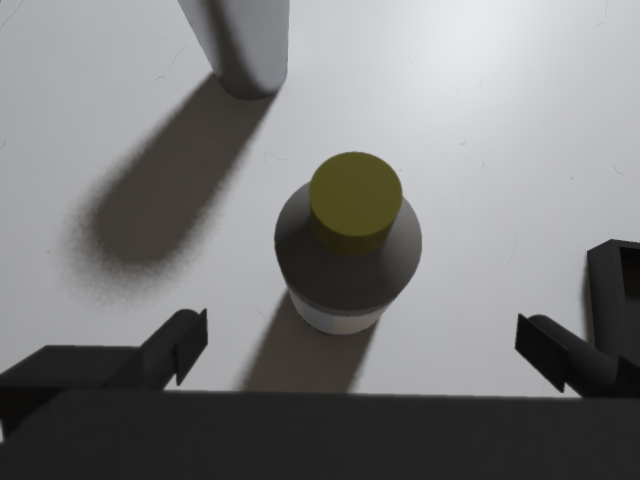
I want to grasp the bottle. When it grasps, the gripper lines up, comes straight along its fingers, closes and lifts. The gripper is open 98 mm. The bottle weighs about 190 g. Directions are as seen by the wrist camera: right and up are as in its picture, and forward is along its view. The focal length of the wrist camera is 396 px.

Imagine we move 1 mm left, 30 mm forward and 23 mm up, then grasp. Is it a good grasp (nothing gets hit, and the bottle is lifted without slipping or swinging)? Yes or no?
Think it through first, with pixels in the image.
Open fingertips: [226, 250] and [475, 253]
Their height above the table: 86 mm
Way in: clear.
The fingers overlap it by 28 mm from their tips.
Width at the pads: 57 mm
Once gripped, the pads press on it head-on.
Weight: about 190 g
Center of mass: [343, 263]
The pads can hold that.
Answer: Yes

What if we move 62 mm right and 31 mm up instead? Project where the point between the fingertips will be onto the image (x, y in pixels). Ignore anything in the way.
[556, 230]

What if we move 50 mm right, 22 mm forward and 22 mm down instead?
[490, 374]

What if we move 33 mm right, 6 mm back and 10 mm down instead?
[471, 366]

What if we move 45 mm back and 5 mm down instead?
[384, 403]

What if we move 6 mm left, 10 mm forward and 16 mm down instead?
[341, 369]

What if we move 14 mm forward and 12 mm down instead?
[357, 354]

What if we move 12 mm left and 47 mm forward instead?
[323, 304]

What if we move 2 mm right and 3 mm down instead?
[368, 339]
